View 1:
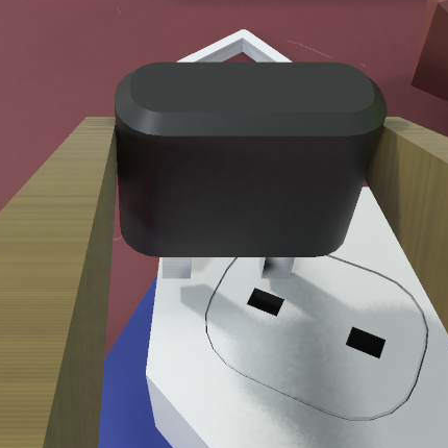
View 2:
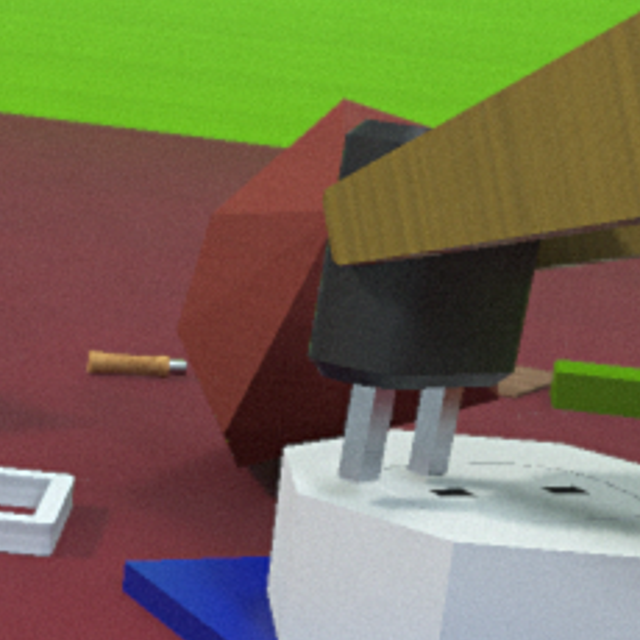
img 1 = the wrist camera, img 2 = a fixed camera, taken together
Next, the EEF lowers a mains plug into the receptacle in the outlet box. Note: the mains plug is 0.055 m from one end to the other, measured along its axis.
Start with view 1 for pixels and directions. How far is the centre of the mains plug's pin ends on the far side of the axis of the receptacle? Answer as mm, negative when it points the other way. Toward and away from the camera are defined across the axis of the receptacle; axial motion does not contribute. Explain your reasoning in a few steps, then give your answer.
View 1: lower end at [224, 272], receptacle at [314, 321]
View 2: lower end at [393, 477], receptacle at [509, 491]
Let g be the gap along the axis, d the offset away from view 1's camera, and s the offset to the right in view 1
s ≈ -19.8 mm
In view 1 it looks 6.4 mm out along the axis: 0.52 g + 0.85 d + 0.11 s = 6.4
In view 2 it looks -0.2 mm out along the axis: 0.97 g + 0.14 d + 0.19 s = -0.2
Solving: g = 2.4 mm, d = 8.6 mm
So: +8.6
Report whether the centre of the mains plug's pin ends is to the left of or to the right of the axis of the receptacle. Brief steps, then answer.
Lower end at [224, 272], receptacle at [314, 321]
Gap along the axis ≈ 2.3 mm
Pushed straight in, it lands at [225, 278]
Its miss has a component of 91.6 px left
Scale that way ≈ 4.63 px/mm
Offset = 91.6 / 4.63 = 19.8 mm
So: Left
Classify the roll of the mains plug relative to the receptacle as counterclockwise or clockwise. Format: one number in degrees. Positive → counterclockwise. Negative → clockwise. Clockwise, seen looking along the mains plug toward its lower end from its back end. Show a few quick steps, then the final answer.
Across its lower end, its midline runs from [162, 272] to [287, 272]
Matched to the receptacle, that would run from [169, 247] to [284, 298]
So it's rolled about 29° counterclockwise
So: +29
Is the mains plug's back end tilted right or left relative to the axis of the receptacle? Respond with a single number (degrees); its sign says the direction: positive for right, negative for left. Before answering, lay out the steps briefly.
Lower end at [224, 272]
50 mm back along its center line: [248, 107]
If it were straight, that would be at [222, 107]
The difference has a component of 25.8 px right
At about 5.78 px/mm, that's 25.8 / 5.78 = 4.5 mm
Its back end leans asin(4.5 / 50) = 5° that way, so its lower end points left
So: +5
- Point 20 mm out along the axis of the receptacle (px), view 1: [322, 267]
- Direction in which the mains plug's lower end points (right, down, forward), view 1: [0.00, 0.71, 0.70]
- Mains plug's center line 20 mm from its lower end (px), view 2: [415, 355]
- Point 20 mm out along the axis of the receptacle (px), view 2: [527, 372]
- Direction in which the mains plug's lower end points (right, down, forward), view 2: [-0.14, 0.95, 0.28]
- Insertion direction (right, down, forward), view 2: [-0.08, 0.94, 0.35]
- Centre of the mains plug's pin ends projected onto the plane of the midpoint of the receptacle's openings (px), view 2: [391, 491]
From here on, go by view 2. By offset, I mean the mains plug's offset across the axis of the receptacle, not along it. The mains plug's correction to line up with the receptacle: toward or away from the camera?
Away
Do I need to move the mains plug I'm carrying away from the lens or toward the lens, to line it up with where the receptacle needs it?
I need to move it away from the lens.
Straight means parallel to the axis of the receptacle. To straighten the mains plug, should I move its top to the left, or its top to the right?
Top to the left
